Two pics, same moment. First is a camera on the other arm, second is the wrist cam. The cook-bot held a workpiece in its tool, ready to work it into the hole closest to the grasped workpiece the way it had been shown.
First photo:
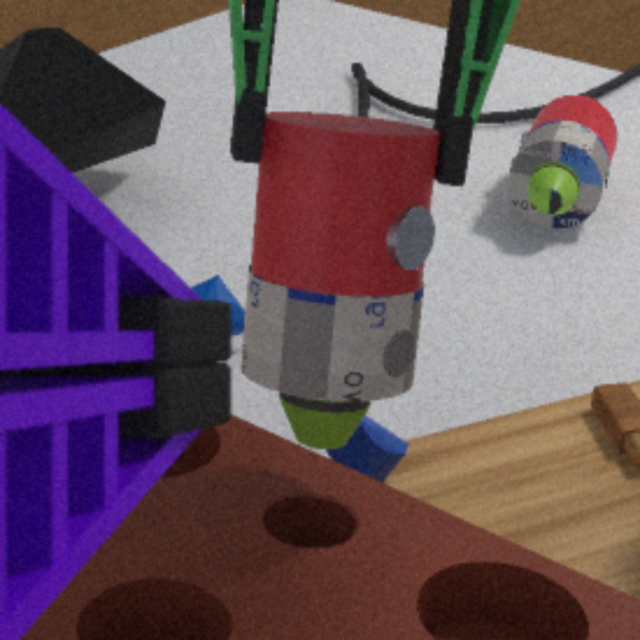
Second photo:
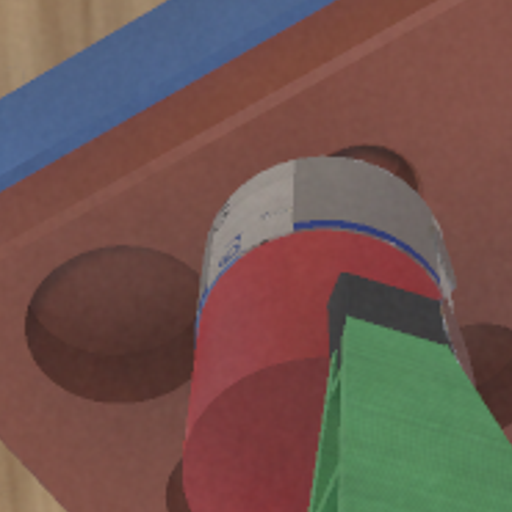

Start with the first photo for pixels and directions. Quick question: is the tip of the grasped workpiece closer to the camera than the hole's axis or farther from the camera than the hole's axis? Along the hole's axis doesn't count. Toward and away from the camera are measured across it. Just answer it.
Farther
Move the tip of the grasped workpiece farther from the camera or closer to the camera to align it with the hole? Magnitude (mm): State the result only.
10 mm closer
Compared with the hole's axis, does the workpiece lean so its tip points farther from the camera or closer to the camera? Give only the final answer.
Closer
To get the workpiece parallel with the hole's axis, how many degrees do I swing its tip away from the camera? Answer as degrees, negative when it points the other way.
10
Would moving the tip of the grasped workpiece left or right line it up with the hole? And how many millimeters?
1 mm left
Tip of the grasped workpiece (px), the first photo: [321, 440]
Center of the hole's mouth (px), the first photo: [310, 519]
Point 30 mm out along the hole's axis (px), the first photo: [323, 391]
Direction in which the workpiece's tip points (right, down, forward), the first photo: [-0.10, 0.96, 0.25]
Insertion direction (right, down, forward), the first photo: [-0.12, 0.90, 0.41]
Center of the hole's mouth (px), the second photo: [360, 200]
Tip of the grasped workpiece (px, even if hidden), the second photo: [325, 220]
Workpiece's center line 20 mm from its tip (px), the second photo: [324, 286]
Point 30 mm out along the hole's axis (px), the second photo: [395, 304]
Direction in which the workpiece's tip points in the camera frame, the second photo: [0.02, -0.63, 0.78]
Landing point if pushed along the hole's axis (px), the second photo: [312, 176]
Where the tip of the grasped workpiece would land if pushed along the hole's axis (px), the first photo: [315, 494]
